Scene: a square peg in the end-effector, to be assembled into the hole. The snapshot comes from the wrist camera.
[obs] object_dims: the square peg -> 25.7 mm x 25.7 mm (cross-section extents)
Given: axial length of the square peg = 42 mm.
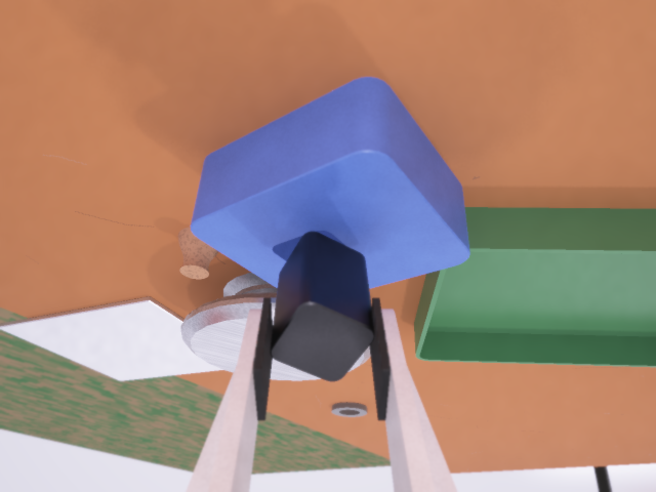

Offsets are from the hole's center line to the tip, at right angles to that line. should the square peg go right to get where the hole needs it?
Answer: no

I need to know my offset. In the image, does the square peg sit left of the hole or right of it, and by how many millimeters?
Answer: Right of it, 2.5 mm

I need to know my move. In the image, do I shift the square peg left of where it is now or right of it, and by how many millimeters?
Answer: Left of it, 2.5 mm

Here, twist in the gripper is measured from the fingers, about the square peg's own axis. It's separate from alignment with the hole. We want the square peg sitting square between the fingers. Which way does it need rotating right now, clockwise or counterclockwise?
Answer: It needs rotating counterclockwise, by 29.3°.

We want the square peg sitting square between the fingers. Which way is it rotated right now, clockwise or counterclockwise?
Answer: Right now it's rotated clockwise, by 29.3°.

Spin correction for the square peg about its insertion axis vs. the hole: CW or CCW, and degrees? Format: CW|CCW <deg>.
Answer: CW 26.2

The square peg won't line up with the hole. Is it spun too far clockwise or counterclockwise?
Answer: It's spun 26.2° too far counterclockwise.

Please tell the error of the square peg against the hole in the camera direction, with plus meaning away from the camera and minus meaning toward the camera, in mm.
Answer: -2.0 mm

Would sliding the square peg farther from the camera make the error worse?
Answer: No

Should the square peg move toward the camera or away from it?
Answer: away

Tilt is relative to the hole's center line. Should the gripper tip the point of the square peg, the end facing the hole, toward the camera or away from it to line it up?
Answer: Toward the camera

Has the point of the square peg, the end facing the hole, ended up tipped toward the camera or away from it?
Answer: Away from it

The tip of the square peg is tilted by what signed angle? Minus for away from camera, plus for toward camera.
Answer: -26.7°

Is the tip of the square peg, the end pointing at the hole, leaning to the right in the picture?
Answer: No
